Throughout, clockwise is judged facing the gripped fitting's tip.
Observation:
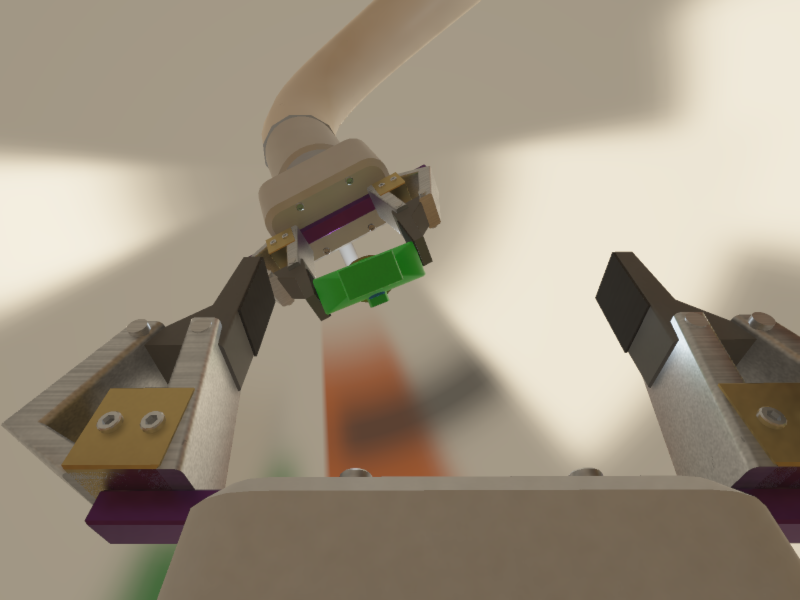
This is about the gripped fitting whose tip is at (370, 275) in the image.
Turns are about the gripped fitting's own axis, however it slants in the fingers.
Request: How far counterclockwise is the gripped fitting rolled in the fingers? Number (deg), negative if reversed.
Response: -6.5
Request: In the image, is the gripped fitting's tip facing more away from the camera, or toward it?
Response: Toward
